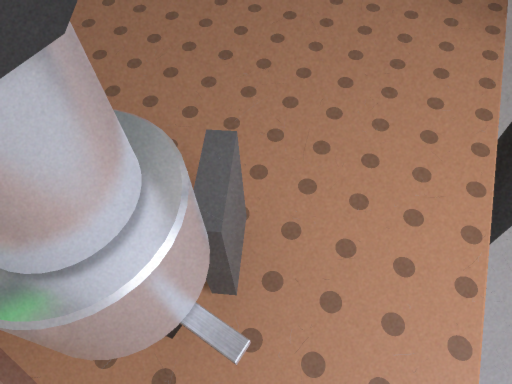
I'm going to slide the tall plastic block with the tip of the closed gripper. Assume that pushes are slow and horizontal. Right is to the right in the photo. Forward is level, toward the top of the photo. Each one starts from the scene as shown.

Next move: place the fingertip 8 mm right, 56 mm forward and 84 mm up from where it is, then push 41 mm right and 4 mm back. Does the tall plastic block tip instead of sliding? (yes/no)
yes

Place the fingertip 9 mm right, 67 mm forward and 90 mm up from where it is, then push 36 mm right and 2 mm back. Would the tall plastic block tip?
Yes.
